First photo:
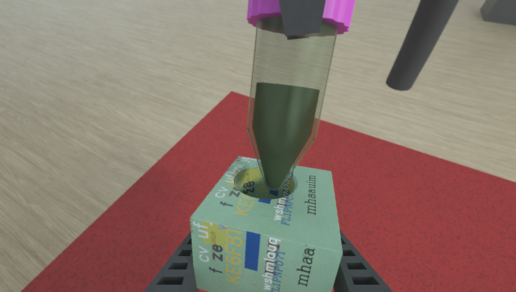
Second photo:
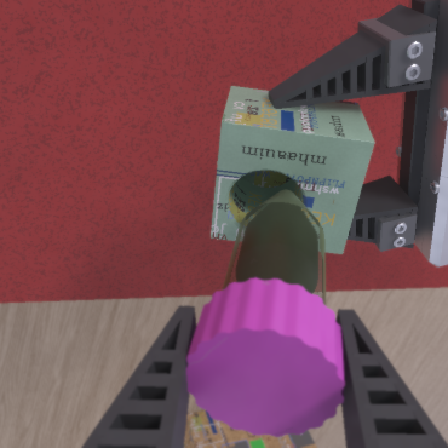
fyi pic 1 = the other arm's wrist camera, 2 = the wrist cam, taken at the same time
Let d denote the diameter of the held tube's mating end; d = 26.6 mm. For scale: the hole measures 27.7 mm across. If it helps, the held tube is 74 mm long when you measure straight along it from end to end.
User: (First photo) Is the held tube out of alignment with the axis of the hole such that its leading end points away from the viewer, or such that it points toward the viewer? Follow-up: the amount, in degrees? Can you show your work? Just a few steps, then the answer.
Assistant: If it were straight, the held tube would be seen about 57° from end-on
It's seen about 62° from end-on
Its rear end leans 62 - 57 = 5° away from the viewer, so its leading end points toward the viewer
Answer: toward, 5°
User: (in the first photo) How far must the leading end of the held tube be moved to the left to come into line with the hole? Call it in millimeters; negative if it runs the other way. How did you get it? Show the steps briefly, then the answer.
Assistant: Leading end at (272, 186), hole at (264, 179)
Gap along the axis ≈ 1.3 mm
Pushed straight in, it lands at (272, 189)
Its miss has a component of 8.9 px to the right
Scale that way ≈ 2.3 px/mm
Offset = 8.9 / 2.3 = 3.9 mm
Answer: 3.9
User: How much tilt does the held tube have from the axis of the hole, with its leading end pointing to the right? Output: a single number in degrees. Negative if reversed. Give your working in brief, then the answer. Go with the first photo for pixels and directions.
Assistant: Leading end at (272, 186)
50 mm back along its center line: (291, 58)
If it were straight, that would be at (286, 57)
The difference has a component of 5.8 px to the right
At about 2.98 px/mm, that's 5.8 / 2.98 = 1.9 mm
Its rear end leans asin(1.9 / 50) = 2° that way, so its leading end points to the left
Answer: -2
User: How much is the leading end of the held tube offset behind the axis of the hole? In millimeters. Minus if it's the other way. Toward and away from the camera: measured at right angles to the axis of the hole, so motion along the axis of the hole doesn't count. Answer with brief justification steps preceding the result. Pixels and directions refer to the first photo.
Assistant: The first photo: leading end at (272, 186), hole at (264, 179)
The second photo: leading end at (286, 197), hole at (265, 204)
Let g be the gap along the axis, d the offset away from the first photo's camera, and s the offset to the right in the first photo
s ≈ 3.9 mm
In the first photo it looks -2.7 mm out along the axis: 0.86 g + 0.52 d - 0.01 s = -2.7
In the second photo it looks 7.1 mm across the axis (right is positive): -1.0 d - 0.04 s = 7.1
Solving: g = 1.3 mm, d = -7.3 mm
Answer: -7.3
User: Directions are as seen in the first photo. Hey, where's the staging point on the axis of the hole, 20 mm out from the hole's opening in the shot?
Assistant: (268, 137)
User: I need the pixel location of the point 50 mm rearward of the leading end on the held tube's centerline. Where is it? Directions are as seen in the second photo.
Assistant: (273, 301)
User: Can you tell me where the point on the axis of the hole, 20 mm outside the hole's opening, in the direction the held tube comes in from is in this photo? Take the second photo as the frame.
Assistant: (264, 240)
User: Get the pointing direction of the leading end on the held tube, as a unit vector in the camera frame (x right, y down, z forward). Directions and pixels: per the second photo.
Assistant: [0.12, -0.45, 0.89]
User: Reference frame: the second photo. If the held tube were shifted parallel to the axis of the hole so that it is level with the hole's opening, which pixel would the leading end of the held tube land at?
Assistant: (286, 195)
